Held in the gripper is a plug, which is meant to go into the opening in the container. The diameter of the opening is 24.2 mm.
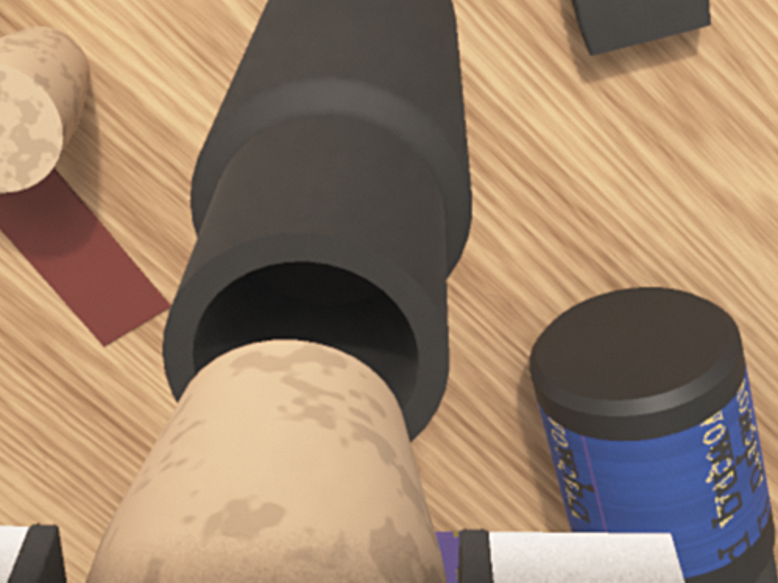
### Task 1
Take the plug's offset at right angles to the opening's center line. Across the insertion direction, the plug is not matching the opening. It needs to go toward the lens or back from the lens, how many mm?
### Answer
Back from the lens, 11.9 mm.
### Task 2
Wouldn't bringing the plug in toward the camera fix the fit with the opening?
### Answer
No
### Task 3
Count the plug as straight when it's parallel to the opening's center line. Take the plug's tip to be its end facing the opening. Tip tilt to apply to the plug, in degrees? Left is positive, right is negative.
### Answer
-1.7°
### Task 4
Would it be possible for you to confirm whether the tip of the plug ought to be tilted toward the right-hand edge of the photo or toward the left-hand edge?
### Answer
It ought to be tilted toward the right-hand edge.
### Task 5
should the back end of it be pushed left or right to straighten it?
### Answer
left
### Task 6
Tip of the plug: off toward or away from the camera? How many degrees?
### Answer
Toward, 2.5°
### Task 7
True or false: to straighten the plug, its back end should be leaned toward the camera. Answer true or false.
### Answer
true
